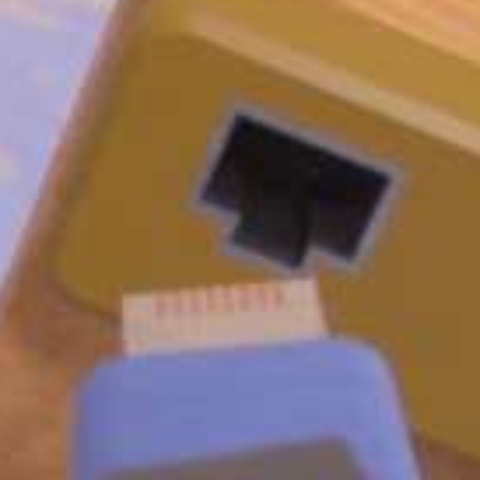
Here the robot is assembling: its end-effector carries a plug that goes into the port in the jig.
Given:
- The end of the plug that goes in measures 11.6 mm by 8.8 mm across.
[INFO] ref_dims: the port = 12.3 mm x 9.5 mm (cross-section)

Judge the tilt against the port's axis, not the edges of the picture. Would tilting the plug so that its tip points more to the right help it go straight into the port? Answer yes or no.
yes
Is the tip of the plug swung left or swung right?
It's swung left.
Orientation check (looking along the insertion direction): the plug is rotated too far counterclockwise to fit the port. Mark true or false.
True
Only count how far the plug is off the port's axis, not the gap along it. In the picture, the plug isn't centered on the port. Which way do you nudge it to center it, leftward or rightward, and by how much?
Rightward, 4.6 mm
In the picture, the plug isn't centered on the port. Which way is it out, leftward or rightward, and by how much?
Leftward, 4.6 mm
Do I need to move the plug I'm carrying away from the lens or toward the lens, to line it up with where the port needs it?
I need to move it away from the lens.
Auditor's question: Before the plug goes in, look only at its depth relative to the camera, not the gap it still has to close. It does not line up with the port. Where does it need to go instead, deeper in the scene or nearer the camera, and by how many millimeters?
Deeper in the scene, 0.9 mm
